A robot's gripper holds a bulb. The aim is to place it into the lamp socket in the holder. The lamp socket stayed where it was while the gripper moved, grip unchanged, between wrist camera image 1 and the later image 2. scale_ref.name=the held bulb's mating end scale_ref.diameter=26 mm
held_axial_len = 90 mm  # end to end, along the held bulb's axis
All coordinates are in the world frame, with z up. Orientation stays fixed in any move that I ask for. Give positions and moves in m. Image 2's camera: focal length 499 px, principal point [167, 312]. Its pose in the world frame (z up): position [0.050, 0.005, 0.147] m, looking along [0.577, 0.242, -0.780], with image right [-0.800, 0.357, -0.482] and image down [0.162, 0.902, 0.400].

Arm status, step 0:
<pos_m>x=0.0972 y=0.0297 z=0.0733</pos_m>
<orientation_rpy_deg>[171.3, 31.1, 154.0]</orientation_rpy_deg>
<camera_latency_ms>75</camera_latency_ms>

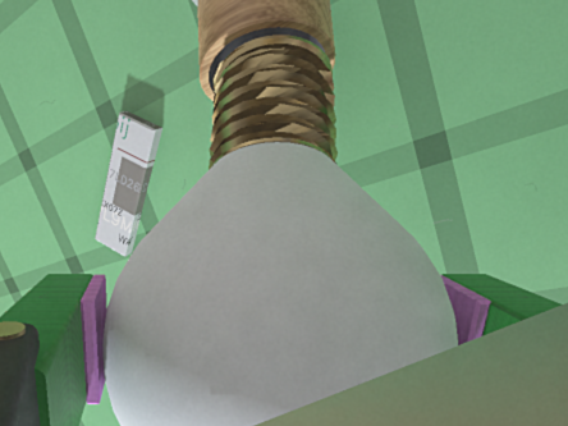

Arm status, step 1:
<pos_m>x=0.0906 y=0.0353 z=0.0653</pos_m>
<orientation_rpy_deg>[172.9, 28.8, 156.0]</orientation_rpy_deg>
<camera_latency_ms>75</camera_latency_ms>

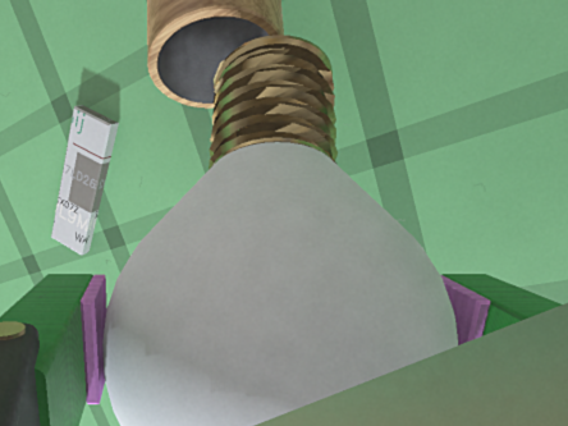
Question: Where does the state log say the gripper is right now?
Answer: x=0.0906 y=0.0353 z=0.0653
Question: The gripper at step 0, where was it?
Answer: x=0.0972 y=0.0297 z=0.0733
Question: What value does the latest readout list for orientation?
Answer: [172.9, 28.8, 156.0]
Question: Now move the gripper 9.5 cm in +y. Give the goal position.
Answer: x=0.0906 y=0.1303 z=0.0653
